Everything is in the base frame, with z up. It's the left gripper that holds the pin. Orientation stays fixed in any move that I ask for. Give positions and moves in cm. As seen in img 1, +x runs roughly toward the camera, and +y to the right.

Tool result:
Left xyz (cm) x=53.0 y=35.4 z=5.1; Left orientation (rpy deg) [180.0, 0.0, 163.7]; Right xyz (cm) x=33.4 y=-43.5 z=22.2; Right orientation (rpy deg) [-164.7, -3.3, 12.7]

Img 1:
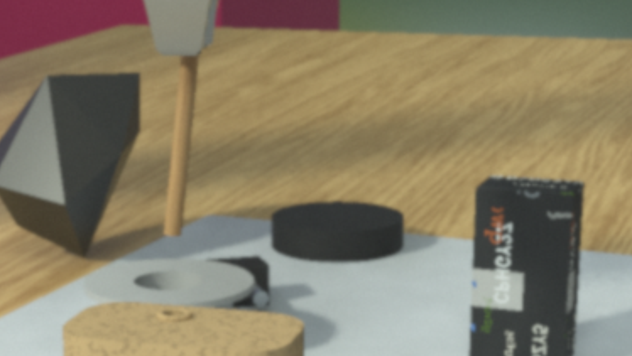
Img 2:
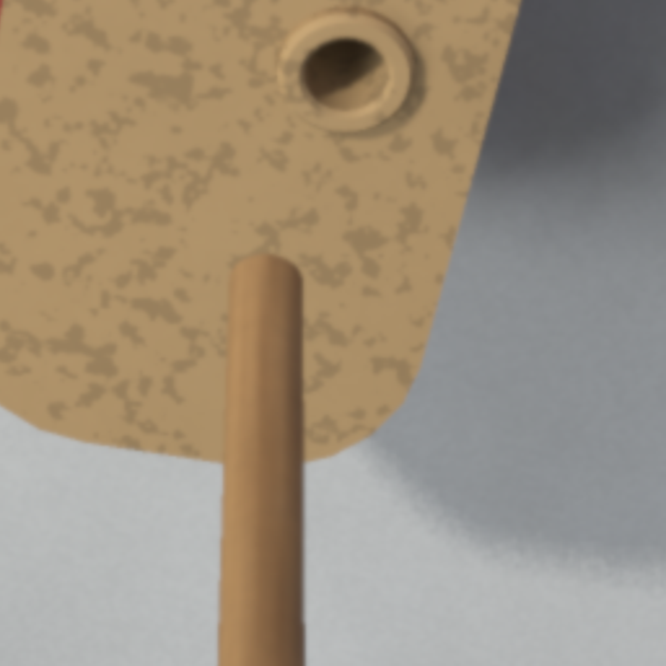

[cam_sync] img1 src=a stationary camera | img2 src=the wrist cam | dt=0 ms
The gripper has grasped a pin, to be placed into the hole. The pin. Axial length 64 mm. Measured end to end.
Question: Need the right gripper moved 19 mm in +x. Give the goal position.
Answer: x=35.3 y=-43.5 z=22.2
